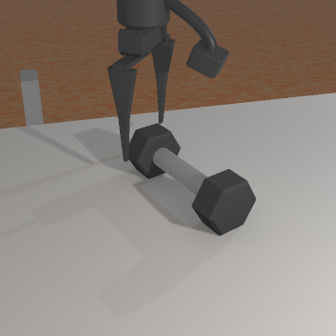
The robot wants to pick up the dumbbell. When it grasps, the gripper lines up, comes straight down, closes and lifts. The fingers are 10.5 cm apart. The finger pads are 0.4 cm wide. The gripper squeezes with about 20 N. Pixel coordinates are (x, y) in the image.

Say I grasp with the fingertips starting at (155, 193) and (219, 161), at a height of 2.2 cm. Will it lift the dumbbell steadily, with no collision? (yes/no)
yes
